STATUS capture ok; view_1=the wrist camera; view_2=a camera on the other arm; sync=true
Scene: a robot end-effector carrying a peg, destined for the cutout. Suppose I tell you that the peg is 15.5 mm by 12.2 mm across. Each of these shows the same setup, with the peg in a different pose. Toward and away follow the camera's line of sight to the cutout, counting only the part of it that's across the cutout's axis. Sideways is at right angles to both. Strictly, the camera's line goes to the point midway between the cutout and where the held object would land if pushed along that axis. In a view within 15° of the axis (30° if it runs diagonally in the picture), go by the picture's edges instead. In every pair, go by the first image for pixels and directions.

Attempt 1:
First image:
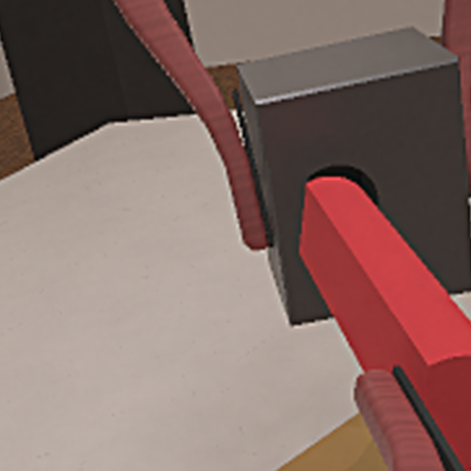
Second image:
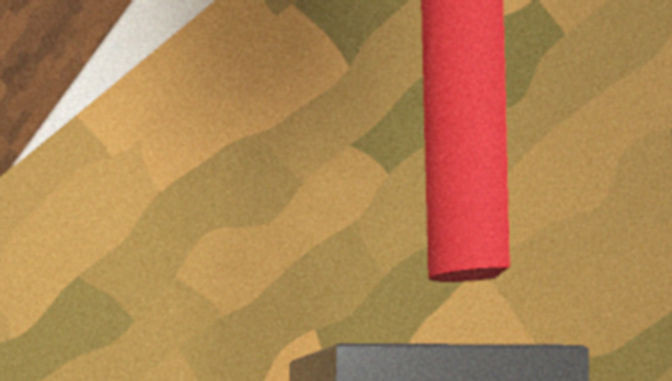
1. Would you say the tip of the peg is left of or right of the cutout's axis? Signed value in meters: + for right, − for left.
-0.0026

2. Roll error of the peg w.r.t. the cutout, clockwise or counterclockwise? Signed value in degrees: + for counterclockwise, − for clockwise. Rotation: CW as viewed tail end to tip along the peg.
-14
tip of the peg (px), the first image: (327, 219)

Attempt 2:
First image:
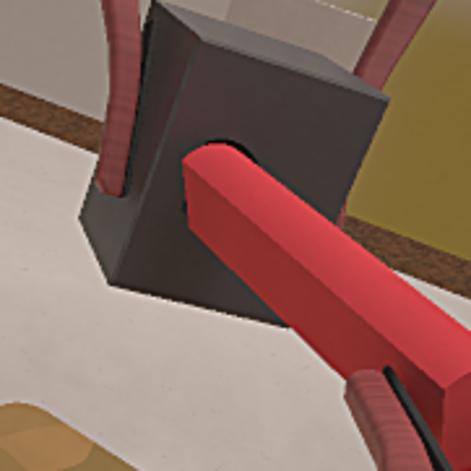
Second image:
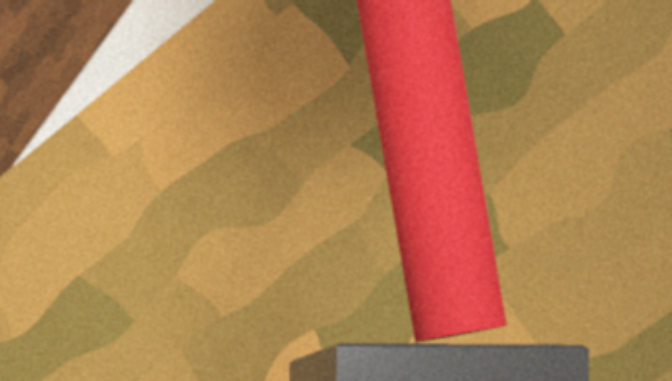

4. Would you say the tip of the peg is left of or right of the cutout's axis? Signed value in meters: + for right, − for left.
-0.0023

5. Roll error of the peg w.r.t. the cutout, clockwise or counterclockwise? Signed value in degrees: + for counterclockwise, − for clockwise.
28
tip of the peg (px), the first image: (209, 187)
